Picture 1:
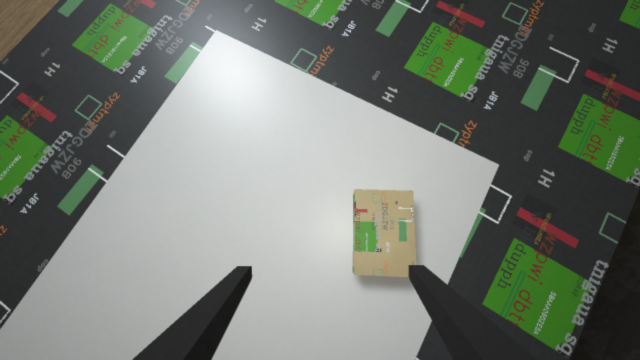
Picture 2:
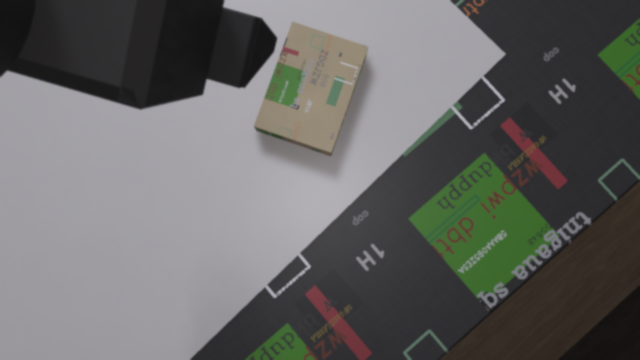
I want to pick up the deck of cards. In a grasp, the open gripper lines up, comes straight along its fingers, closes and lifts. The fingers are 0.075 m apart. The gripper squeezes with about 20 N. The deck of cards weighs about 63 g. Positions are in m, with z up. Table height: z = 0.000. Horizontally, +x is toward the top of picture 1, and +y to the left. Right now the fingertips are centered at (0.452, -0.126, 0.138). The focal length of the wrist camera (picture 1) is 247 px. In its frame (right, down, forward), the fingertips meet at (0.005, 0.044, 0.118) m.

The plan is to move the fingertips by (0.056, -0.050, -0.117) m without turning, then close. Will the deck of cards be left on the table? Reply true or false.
true

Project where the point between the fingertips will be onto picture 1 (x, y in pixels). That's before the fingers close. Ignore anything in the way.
(380, 192)

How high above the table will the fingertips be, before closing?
0.022 m
